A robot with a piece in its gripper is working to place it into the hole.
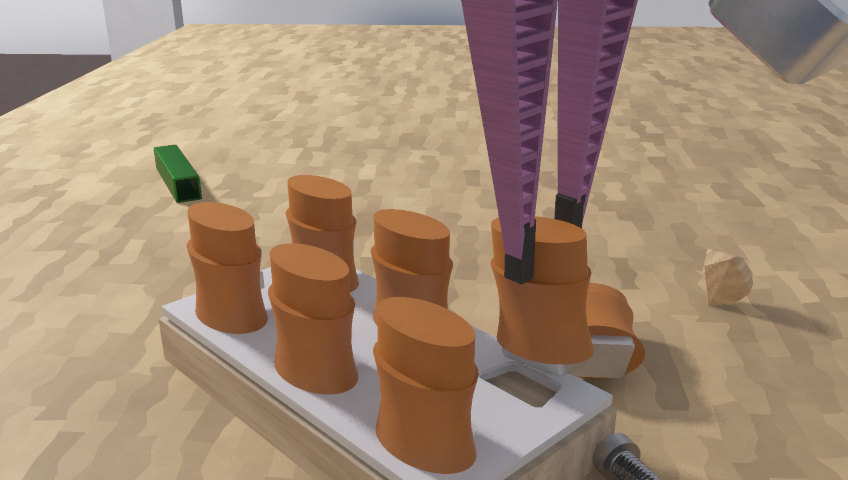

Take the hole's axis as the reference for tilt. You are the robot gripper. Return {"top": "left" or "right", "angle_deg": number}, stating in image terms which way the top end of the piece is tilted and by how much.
{"top": "left", "angle_deg": 6}
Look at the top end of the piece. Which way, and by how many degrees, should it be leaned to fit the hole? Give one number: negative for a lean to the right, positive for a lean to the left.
-6°
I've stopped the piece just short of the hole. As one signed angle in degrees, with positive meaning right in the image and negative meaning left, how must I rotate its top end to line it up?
6°
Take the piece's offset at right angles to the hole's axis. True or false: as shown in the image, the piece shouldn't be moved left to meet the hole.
False
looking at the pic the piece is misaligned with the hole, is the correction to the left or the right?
to the left
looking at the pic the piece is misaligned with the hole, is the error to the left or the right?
to the right
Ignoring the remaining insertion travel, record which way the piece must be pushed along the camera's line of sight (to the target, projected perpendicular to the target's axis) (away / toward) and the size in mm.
Toward, 7 mm
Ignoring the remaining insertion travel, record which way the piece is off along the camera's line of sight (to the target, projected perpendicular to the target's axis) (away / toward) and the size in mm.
Away, 7 mm
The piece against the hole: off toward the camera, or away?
away
